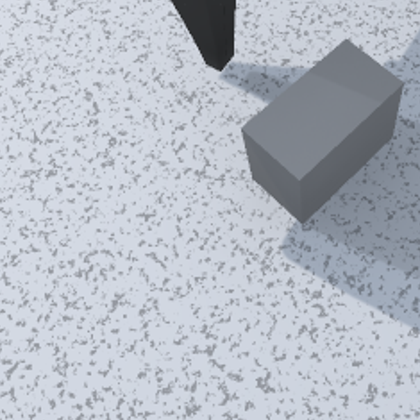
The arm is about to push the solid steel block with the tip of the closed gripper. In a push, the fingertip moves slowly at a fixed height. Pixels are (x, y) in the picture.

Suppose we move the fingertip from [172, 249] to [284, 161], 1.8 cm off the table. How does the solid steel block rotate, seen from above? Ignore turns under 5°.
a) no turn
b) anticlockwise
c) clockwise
a
